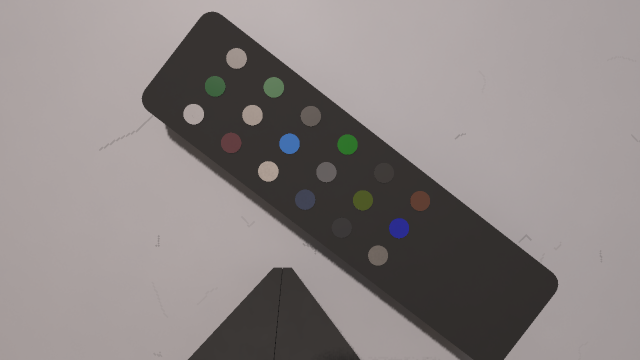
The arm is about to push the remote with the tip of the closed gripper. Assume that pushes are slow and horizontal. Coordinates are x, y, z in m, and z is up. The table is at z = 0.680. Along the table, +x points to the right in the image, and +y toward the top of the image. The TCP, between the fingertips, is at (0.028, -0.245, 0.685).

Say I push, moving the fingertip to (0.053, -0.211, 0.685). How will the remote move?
It slides along with almost no turn.

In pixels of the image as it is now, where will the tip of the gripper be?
(349, 191)

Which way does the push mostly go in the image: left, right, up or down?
up

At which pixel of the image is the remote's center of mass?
(351, 192)

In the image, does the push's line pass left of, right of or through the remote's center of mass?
Through it
